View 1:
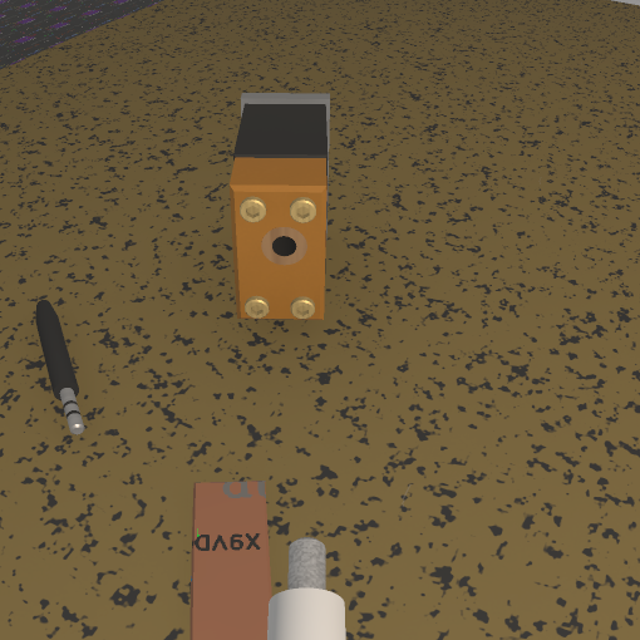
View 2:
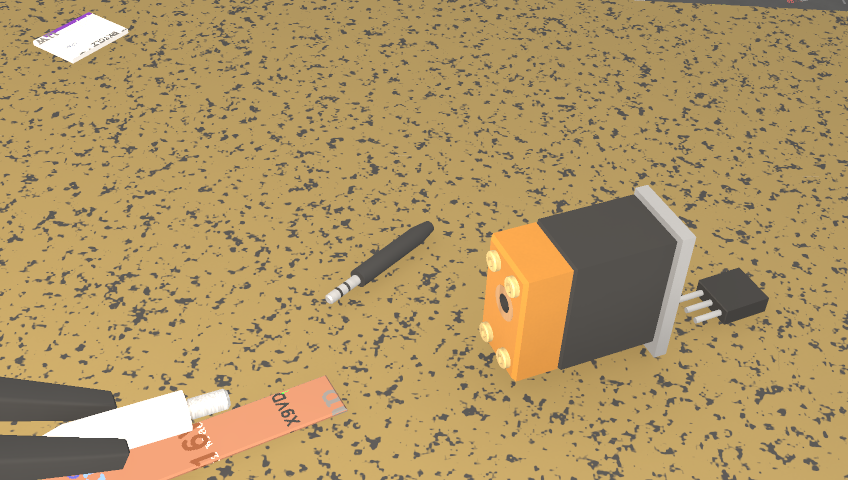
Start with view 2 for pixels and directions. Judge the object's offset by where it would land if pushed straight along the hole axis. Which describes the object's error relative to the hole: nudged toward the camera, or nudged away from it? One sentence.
It's nudged toward the camera.

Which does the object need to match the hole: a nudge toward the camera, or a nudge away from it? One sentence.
It needs a nudge away from the camera.

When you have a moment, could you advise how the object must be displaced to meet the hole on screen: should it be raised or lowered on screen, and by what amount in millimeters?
Raised, 4.2 mm

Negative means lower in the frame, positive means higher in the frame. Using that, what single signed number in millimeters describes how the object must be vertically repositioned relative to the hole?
+4.2 mm
